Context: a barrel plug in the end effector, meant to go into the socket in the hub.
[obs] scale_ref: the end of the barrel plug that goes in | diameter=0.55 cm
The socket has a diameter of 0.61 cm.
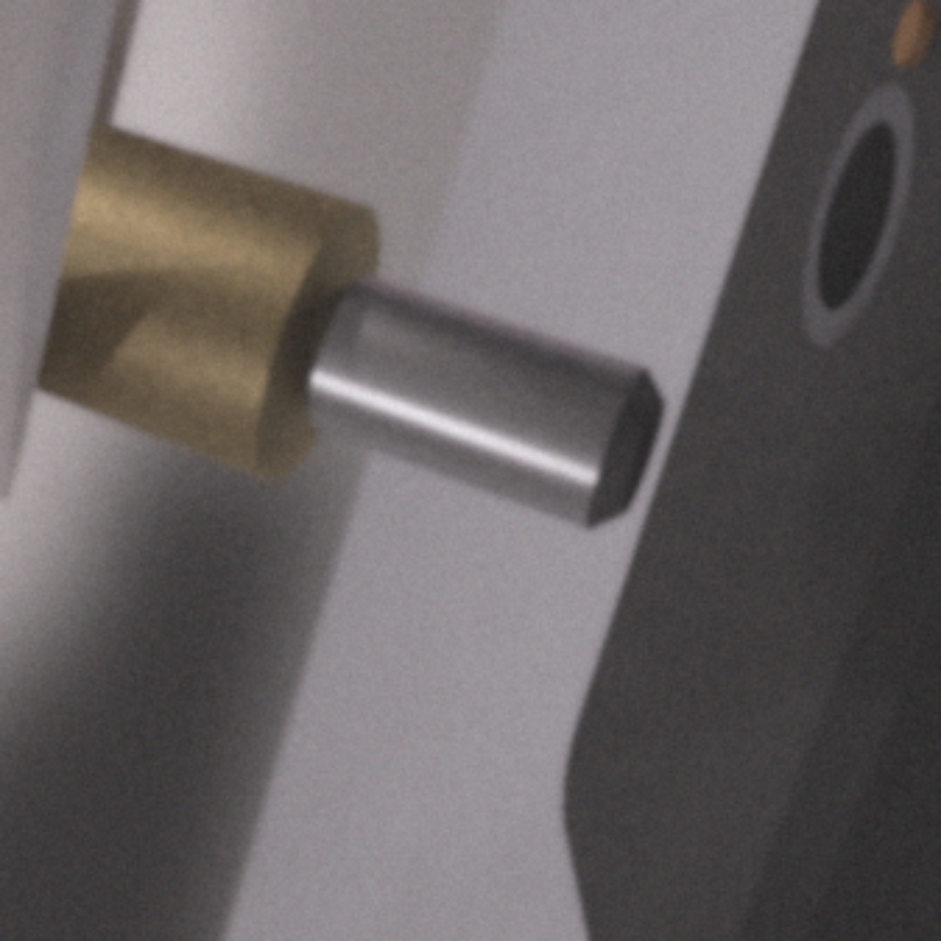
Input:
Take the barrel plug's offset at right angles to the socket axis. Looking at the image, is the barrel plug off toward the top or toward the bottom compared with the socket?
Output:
It's off toward the bottom of the image.
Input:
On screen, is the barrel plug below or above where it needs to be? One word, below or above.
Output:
below
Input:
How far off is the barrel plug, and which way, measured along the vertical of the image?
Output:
8.9 mm toward the bottom
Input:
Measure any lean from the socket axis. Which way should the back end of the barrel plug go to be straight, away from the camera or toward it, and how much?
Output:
Toward the camera, 20.3 degrees.
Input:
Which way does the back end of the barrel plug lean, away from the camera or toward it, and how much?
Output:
Away from the camera, 20.3 degrees.
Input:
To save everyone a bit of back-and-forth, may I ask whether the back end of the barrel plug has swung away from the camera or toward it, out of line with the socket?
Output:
Away
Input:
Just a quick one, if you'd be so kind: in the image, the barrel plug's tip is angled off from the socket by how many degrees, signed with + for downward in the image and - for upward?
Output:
+4.3°
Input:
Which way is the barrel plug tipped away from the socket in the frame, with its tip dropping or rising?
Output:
dropping
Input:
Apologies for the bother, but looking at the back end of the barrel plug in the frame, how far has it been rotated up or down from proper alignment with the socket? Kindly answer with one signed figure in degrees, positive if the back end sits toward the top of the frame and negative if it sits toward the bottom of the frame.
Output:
+4.3°
